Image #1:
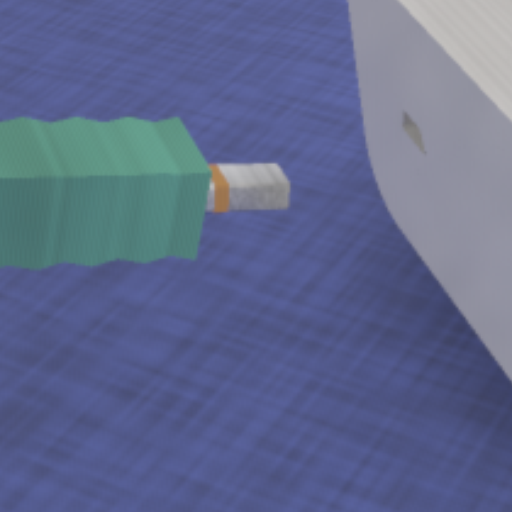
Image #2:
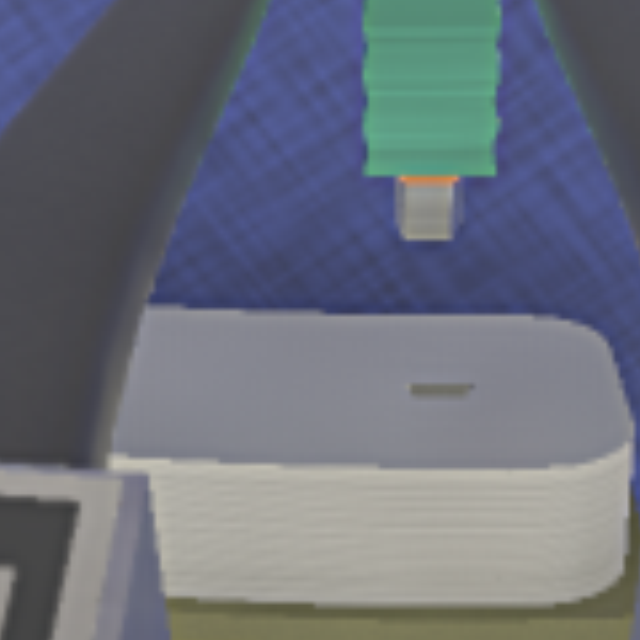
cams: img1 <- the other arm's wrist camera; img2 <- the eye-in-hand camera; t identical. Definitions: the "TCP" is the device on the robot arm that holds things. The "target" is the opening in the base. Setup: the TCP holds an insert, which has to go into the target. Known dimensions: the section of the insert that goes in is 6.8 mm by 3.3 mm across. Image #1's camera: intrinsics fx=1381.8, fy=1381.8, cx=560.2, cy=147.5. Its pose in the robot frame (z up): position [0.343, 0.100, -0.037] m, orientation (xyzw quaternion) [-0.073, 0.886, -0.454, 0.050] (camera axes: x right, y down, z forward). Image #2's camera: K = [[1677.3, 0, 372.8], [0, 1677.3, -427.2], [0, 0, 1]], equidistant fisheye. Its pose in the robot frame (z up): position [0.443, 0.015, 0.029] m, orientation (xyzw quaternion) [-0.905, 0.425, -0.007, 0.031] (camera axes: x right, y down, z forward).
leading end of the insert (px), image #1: [280, 184]
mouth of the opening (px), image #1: [413, 131]
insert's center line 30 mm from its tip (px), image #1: [19, 192]
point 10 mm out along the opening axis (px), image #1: [338, 154]
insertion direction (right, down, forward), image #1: [0.88, -0.30, 0.38]
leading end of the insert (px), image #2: [428, 231]
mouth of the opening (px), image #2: [439, 390]
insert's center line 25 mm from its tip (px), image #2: [430, 27]
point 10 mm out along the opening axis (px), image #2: [441, 304]
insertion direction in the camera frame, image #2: [-0.01, 1.00, -0.06]
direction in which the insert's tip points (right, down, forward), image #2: [0.01, 0.96, 0.27]
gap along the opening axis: 18.0 mm
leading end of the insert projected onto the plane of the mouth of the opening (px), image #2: [424, 388]
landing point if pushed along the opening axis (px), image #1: [418, 140]
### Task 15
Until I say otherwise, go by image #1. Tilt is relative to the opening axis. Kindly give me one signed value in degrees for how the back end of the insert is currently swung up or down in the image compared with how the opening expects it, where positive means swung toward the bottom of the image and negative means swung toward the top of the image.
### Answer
-15°
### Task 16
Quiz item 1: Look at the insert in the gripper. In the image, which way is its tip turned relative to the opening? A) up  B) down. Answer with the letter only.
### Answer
B
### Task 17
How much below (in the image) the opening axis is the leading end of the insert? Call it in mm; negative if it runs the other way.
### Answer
1.3
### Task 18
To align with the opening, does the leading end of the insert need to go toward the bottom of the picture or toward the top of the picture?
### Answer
up
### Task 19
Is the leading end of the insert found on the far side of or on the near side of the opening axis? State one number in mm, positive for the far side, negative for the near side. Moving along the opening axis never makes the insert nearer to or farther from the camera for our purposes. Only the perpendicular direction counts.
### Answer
-0.9
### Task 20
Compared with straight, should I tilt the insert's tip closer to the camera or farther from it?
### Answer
Closer to the camera.
